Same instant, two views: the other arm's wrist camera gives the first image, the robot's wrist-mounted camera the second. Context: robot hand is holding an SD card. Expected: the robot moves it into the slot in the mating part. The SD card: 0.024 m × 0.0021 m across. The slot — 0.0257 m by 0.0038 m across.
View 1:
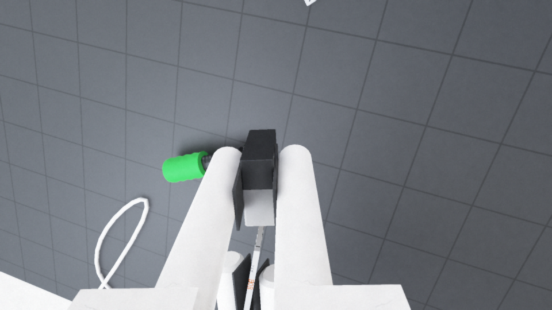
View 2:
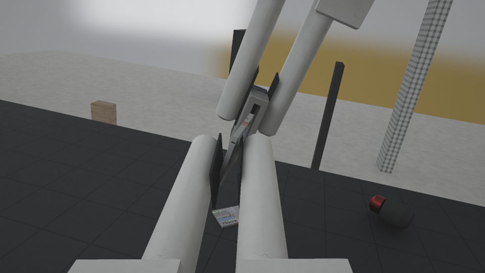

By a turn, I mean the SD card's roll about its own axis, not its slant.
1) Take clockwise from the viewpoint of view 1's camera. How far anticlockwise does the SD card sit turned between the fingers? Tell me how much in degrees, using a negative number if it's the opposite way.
22
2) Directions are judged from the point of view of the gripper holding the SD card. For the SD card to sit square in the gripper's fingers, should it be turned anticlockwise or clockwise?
anticlockwise
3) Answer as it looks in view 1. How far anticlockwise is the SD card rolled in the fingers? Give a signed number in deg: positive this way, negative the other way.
22
